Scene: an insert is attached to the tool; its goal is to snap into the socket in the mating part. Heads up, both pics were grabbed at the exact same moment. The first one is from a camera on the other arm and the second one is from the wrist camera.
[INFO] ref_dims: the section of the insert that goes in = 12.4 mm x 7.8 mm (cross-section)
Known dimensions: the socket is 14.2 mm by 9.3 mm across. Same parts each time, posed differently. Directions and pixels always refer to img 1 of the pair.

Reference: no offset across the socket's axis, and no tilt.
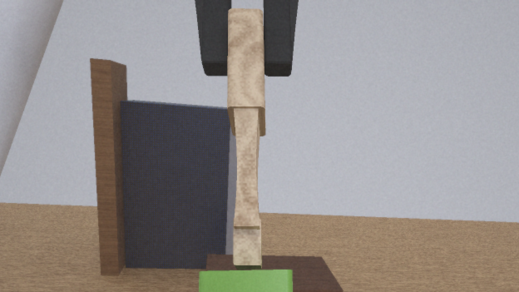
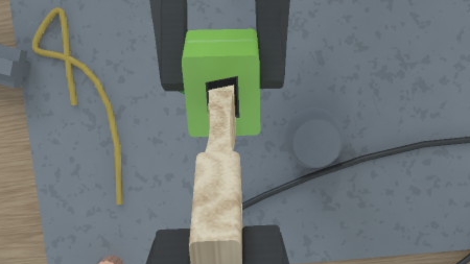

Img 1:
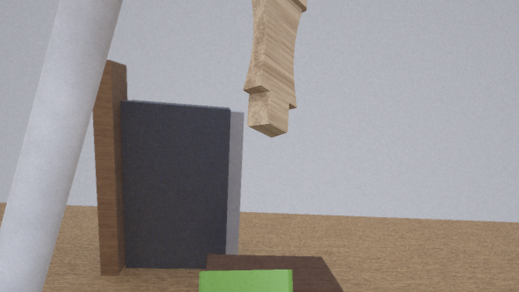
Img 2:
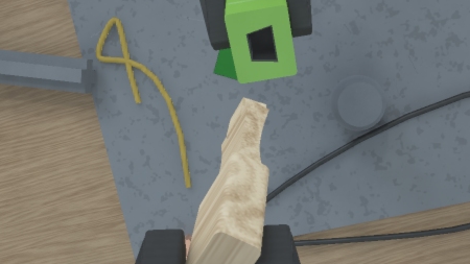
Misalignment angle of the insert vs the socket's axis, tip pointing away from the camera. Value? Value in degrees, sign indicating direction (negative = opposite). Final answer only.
4

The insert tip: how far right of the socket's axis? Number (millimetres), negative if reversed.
6.7

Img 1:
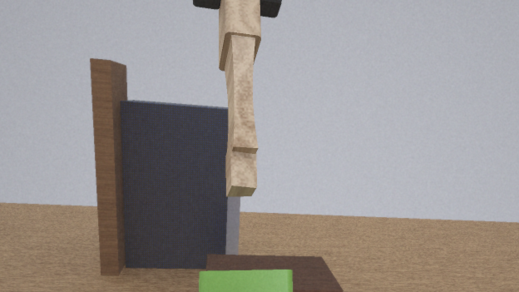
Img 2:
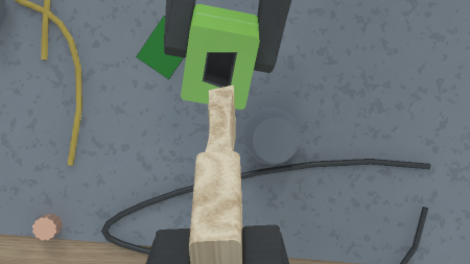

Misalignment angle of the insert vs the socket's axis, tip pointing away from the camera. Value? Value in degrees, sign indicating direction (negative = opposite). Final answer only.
0

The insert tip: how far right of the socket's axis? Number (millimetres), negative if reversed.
-1.9

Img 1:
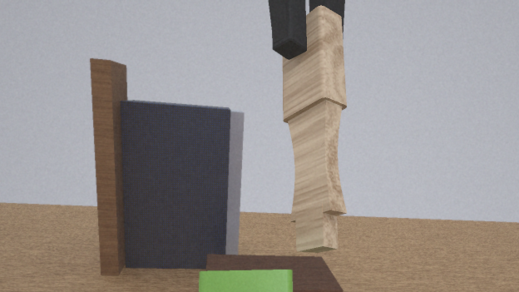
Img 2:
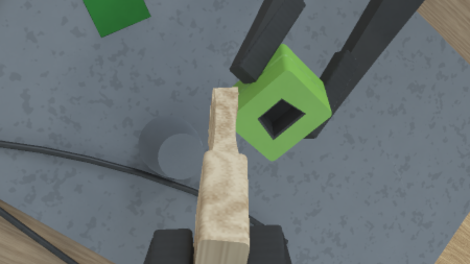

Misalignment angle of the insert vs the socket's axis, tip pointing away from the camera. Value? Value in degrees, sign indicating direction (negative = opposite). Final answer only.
0

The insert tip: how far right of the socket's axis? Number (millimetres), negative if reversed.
21.3
